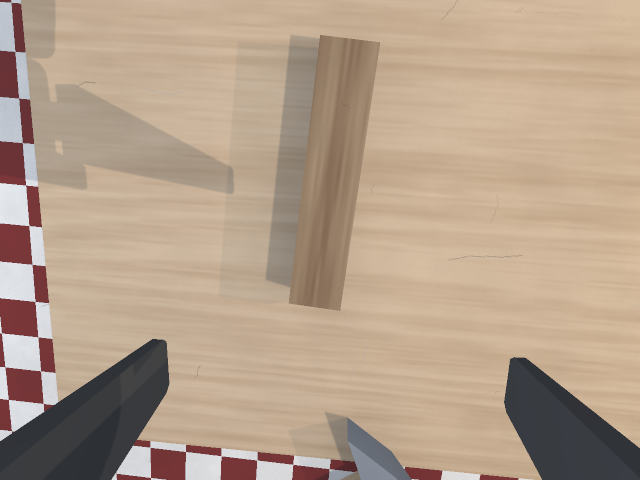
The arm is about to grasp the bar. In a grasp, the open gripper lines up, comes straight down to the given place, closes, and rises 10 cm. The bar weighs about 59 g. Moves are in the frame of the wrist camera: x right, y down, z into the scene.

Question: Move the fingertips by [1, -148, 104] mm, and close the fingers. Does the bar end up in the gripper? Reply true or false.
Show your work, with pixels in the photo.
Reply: Open fingertips: [249, 9] and [410, 9]
Their height above the table: 11 mm
Way in: clear.
Between the pads: nothing. They close 8 mm to the side of it.
Answer: false

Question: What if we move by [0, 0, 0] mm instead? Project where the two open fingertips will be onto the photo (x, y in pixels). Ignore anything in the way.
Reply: [168, 363] and [507, 381]
